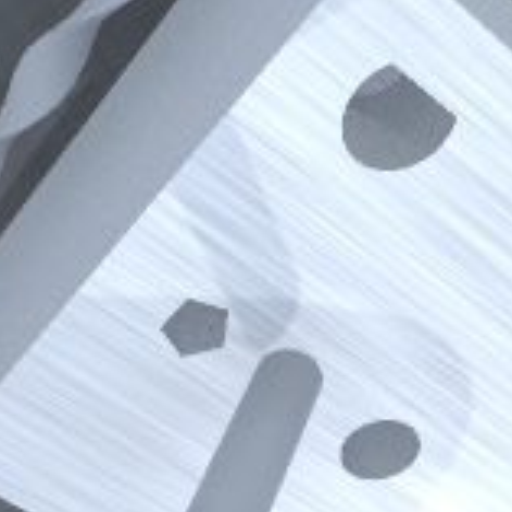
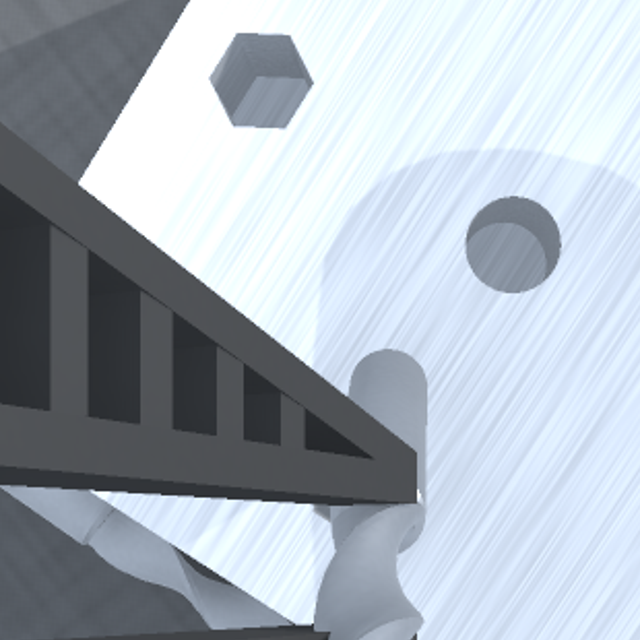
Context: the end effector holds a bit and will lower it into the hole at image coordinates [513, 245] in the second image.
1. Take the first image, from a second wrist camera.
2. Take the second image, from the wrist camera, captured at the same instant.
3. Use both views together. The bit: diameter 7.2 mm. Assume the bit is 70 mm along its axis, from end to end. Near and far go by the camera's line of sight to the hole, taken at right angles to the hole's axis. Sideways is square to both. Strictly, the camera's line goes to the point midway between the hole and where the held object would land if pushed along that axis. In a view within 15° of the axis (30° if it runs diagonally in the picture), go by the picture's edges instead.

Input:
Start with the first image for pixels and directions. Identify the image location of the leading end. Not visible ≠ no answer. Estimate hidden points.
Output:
(290, 374)
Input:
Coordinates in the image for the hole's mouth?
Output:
(379, 450)
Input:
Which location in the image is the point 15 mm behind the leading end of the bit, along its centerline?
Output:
(254, 453)
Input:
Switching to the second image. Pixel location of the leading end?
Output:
(388, 384)
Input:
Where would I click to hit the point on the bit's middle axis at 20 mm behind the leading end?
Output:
(382, 462)
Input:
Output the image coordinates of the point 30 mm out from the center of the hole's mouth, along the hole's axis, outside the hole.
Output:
(536, 194)
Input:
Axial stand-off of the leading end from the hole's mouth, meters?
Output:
0.0024 m
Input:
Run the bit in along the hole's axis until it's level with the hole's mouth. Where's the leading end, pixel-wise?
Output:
(389, 384)
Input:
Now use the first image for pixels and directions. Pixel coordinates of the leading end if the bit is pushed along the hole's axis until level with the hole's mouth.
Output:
(288, 361)
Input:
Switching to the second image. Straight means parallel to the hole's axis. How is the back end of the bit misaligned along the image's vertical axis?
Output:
Tilted down
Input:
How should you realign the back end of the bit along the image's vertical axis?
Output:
Tilt it up
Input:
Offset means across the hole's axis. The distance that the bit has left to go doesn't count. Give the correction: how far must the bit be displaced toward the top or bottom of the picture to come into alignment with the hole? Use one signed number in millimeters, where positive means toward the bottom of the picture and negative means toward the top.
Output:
-13.0 mm
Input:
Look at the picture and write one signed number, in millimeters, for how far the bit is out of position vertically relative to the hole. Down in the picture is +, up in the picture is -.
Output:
+13.0 mm
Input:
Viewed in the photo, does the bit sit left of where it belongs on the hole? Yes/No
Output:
Yes
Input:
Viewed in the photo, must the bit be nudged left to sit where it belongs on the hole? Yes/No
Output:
No
